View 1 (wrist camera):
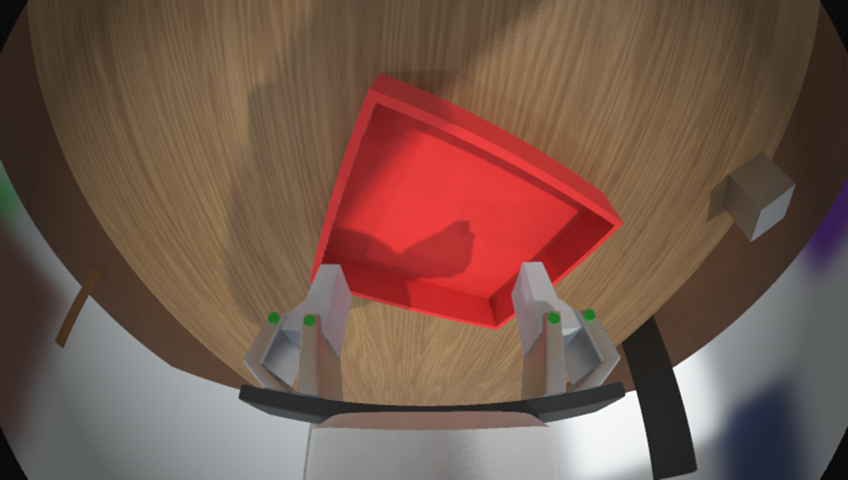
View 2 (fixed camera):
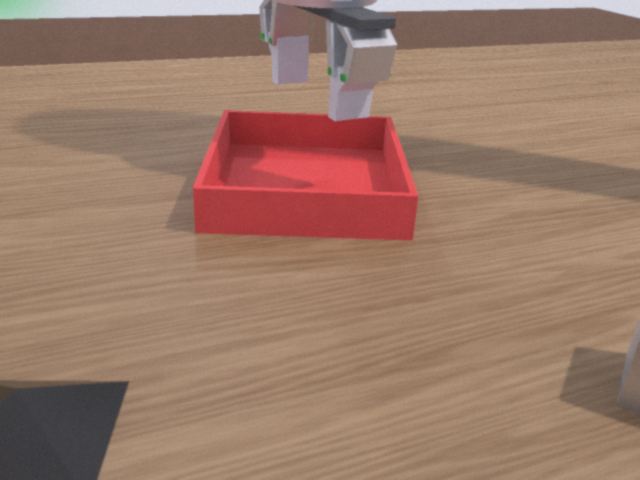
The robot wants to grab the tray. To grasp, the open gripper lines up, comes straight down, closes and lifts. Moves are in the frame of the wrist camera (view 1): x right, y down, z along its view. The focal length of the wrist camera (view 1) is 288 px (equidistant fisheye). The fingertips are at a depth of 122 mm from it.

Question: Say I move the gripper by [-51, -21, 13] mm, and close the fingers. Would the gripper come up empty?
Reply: Yes

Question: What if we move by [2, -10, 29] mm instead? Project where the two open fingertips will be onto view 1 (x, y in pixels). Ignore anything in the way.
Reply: [363, 255] and [503, 253]

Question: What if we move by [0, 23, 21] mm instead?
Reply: [358, 319] and [502, 318]

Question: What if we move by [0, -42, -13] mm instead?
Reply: [338, 180] and [525, 178]

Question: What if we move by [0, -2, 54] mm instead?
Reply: [368, 266] and [489, 264]
